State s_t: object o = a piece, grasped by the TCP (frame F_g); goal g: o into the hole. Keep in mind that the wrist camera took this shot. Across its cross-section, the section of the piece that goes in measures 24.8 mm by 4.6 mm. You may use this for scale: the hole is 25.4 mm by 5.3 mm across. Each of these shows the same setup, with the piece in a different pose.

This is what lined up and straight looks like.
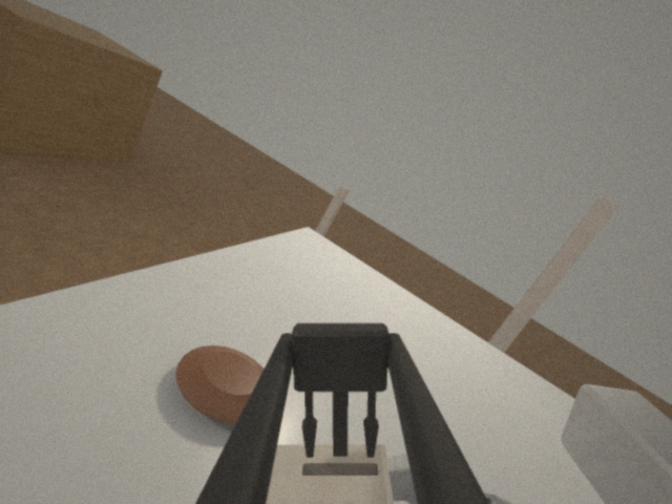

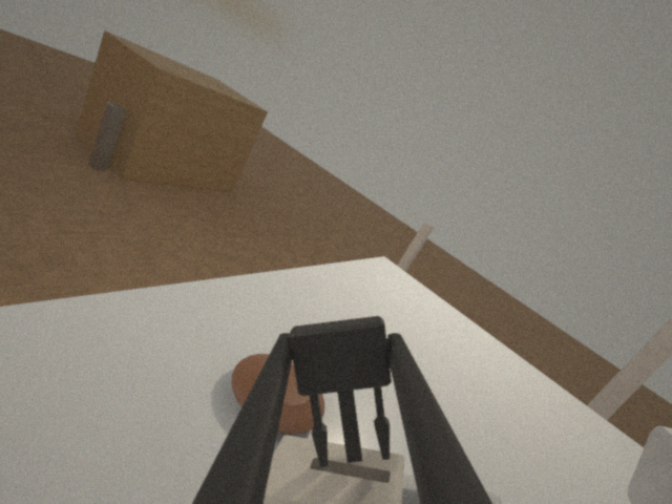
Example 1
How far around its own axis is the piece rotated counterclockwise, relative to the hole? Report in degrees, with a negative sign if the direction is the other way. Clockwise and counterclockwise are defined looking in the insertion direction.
13
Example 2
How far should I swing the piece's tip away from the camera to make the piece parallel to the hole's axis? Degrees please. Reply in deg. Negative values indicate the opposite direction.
1
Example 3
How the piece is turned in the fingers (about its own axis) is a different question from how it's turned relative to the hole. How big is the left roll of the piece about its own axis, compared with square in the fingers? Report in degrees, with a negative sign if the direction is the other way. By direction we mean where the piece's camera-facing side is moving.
0
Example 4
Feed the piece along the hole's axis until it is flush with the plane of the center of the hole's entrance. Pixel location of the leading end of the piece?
(354, 465)
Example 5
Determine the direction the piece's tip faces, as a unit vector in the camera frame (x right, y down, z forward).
[0.13, 0.98, 0.17]

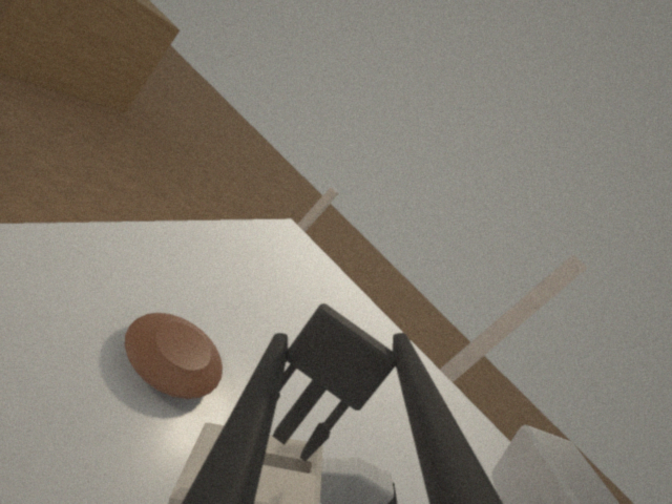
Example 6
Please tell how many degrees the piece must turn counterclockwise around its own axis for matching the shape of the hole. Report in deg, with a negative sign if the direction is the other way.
10
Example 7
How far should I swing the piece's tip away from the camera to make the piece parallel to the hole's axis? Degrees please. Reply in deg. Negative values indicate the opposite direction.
1
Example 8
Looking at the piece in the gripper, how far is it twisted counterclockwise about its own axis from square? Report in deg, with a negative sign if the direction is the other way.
-10
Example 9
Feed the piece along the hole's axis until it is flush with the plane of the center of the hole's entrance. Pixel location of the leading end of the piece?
(274, 460)
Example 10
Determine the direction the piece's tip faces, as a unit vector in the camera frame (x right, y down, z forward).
[-0.56, 0.80, 0.22]

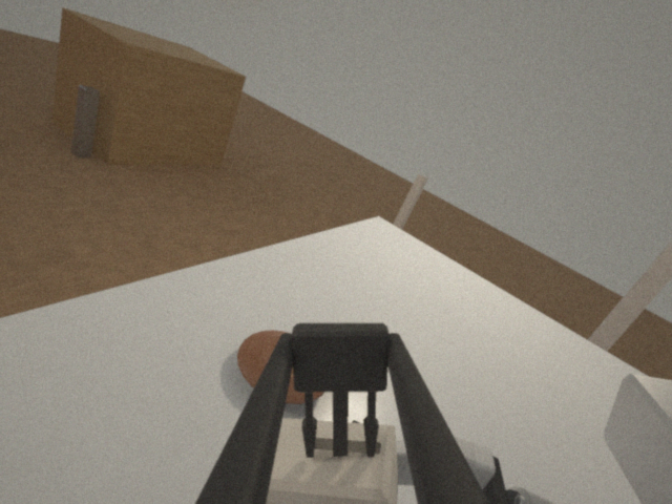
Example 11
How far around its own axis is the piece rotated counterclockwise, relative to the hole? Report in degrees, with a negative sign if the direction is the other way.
12
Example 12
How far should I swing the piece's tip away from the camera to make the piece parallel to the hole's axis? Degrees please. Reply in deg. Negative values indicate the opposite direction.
0
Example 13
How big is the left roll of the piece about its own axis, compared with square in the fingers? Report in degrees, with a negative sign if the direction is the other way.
-1
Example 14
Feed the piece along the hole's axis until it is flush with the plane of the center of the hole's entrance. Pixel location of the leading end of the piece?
(340, 455)
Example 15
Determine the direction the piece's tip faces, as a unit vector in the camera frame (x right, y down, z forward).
[0.00, 0.96, 0.28]

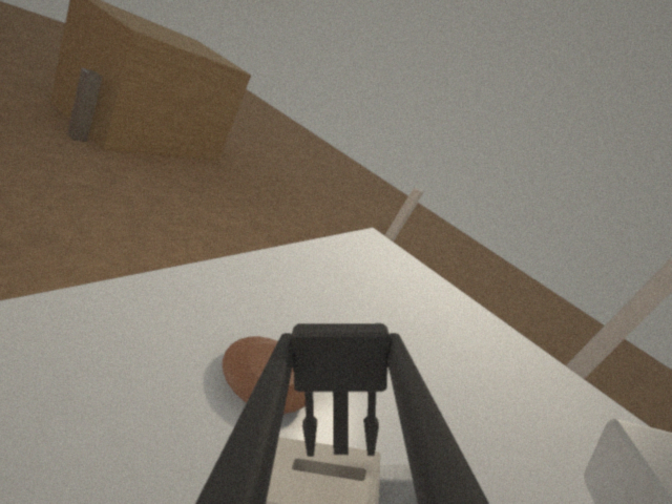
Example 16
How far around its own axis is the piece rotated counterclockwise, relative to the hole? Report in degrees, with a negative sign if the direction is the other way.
11
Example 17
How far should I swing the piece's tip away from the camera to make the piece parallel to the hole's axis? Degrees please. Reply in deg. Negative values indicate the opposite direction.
-1
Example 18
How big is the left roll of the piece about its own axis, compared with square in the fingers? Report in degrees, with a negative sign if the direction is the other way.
0
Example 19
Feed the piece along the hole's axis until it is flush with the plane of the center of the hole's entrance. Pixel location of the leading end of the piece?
(340, 472)
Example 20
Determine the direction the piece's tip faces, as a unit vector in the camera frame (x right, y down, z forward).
[0.00, 0.96, 0.30]

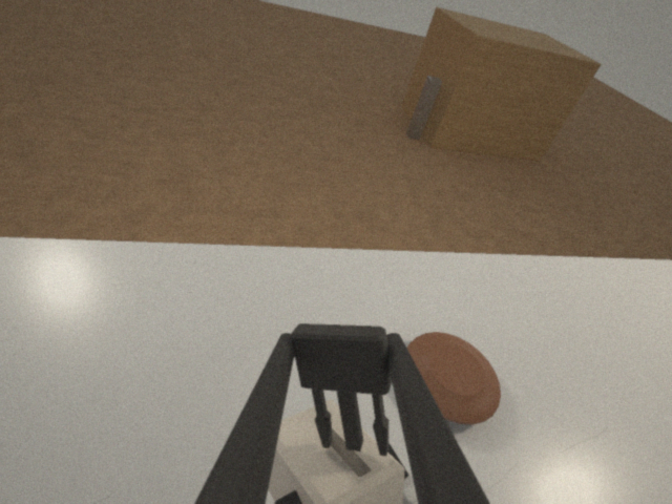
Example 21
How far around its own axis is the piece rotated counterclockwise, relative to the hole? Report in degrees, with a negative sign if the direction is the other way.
39
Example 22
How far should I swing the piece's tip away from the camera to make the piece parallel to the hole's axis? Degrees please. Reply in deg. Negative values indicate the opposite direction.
-4
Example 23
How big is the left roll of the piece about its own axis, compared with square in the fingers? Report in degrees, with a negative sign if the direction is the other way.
16
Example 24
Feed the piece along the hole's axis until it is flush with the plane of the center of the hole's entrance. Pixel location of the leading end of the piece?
(355, 453)
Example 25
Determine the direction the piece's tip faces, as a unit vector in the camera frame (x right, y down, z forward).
[0.14, 0.93, 0.34]

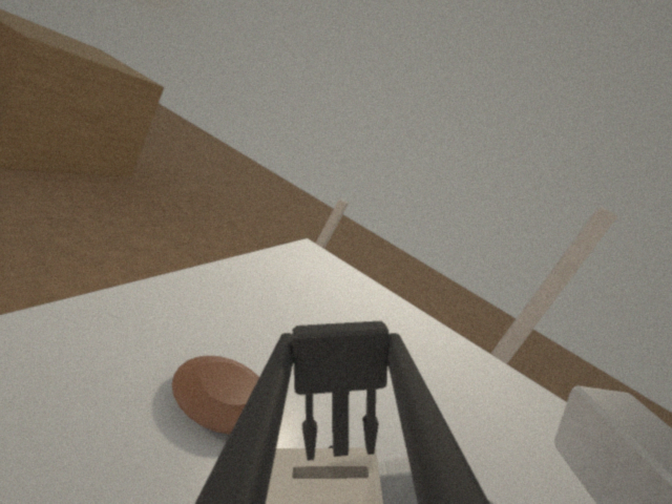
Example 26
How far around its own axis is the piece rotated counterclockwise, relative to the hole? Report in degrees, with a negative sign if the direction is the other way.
7
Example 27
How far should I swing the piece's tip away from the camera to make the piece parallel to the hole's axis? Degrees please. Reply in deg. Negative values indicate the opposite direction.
-2
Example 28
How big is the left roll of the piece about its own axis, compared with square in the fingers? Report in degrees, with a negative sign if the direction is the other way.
-7
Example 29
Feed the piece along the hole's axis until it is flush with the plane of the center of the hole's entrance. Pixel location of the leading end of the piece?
(340, 471)
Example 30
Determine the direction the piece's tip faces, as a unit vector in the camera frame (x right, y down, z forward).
[0.00, 0.96, 0.28]

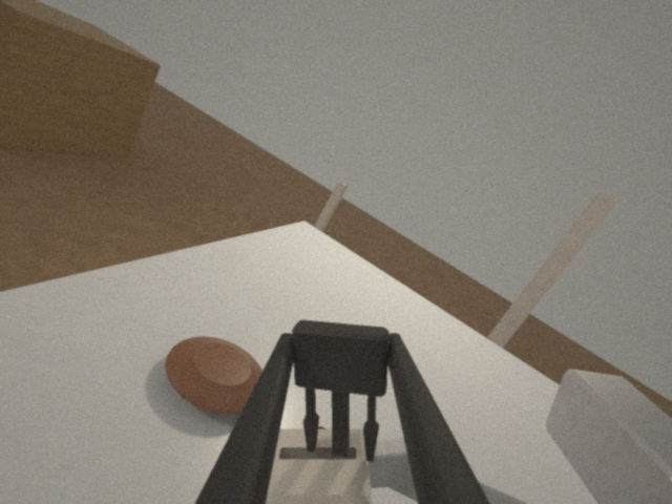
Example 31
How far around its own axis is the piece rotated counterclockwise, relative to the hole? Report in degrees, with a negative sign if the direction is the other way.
-12
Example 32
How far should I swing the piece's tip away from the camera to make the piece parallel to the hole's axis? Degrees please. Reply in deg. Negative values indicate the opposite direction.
0
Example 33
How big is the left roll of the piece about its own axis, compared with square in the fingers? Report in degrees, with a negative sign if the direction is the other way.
12
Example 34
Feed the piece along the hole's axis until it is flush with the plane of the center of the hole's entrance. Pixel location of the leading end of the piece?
(340, 452)
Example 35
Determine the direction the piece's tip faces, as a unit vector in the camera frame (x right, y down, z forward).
[0.01, 0.96, 0.29]
